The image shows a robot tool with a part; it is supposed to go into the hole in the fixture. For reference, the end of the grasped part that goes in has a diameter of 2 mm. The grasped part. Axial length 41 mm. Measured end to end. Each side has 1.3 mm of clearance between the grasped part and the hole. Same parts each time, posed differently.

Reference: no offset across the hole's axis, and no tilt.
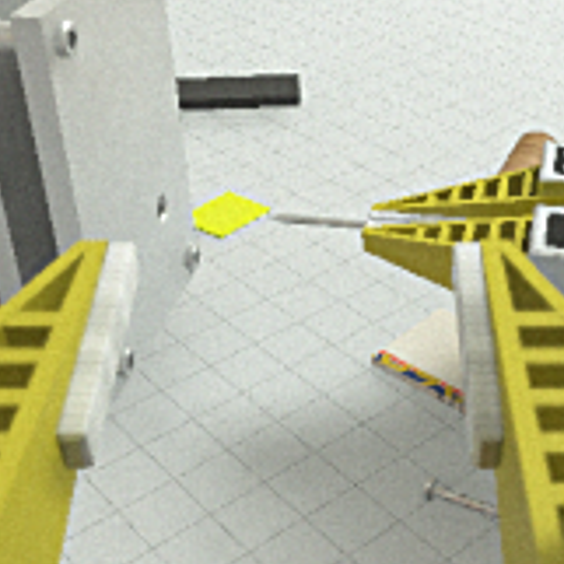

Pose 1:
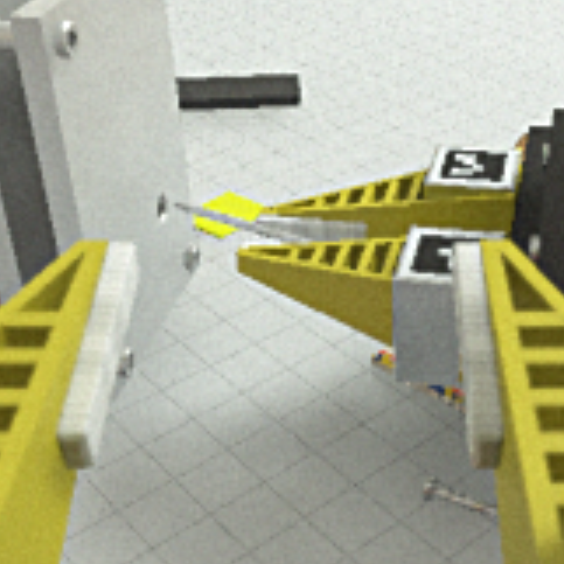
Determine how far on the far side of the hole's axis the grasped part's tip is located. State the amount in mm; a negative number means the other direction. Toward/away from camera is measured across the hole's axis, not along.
-1

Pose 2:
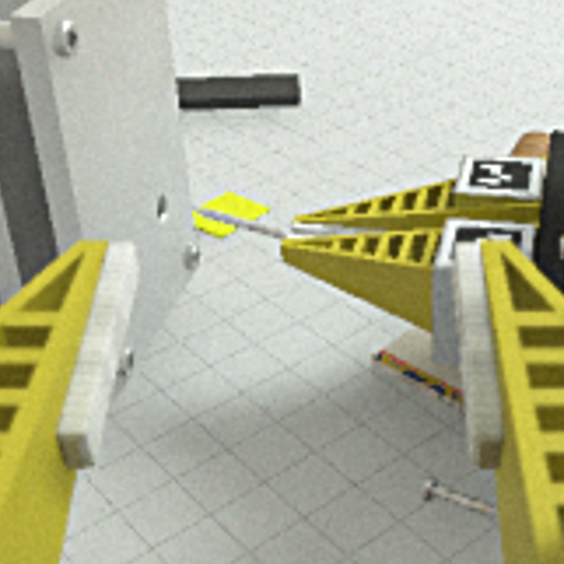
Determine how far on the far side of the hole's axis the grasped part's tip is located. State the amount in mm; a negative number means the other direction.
-1

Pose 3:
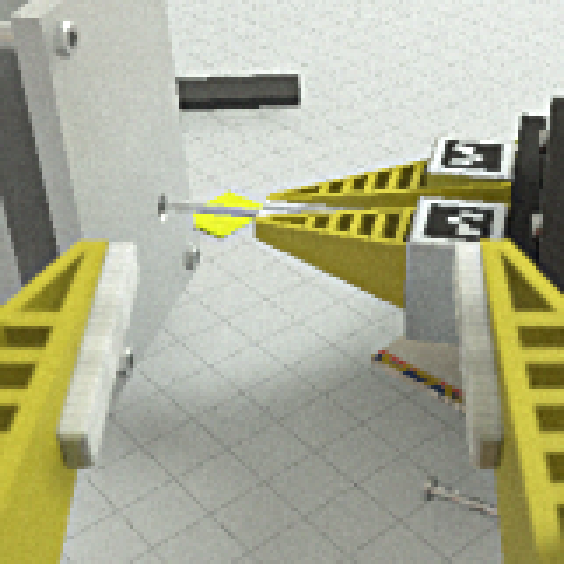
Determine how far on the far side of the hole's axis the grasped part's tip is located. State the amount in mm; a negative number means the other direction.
1

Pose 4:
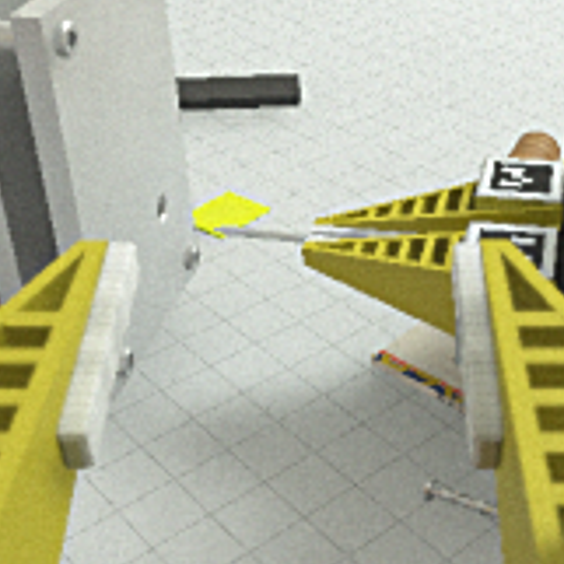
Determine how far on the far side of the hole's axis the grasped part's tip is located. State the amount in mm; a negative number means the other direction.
3

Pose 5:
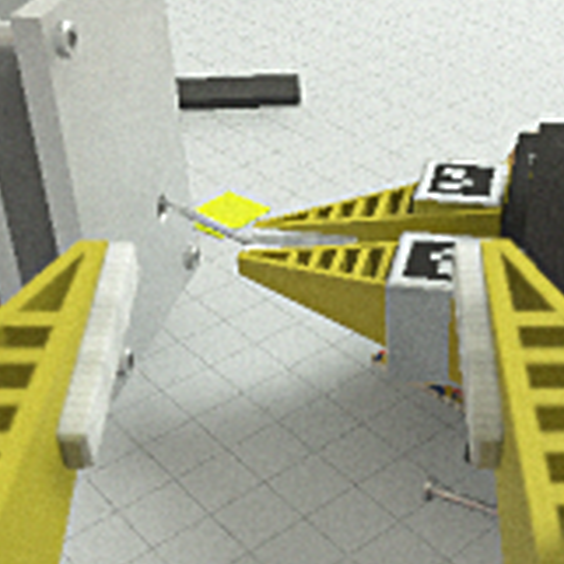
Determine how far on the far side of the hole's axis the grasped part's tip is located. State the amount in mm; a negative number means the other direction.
0

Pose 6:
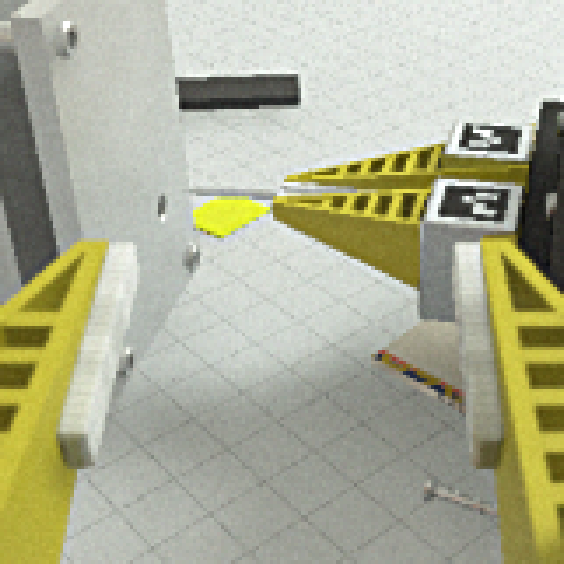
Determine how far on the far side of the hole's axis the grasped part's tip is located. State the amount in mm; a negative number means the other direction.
4

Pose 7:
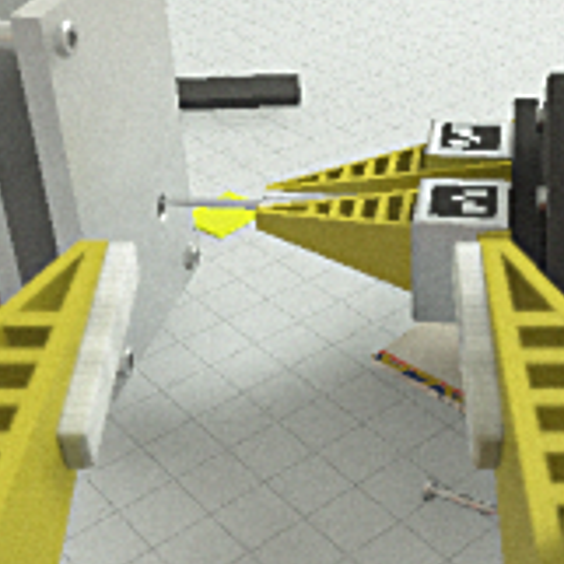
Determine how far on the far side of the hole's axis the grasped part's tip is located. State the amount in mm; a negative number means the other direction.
-2
